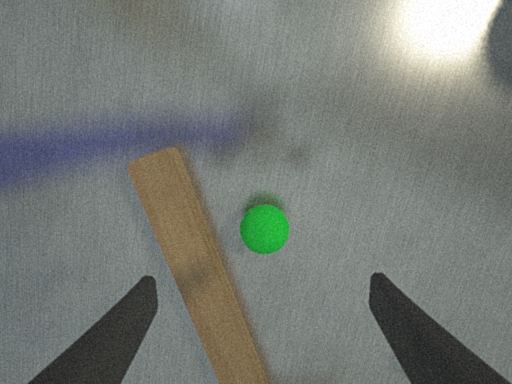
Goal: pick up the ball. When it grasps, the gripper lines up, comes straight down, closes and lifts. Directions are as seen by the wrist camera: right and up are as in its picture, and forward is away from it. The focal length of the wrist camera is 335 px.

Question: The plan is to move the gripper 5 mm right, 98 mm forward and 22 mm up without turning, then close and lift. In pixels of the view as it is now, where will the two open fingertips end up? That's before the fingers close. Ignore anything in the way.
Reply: (210, 210) and (324, 208)

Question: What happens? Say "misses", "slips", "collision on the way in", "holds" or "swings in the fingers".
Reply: slips
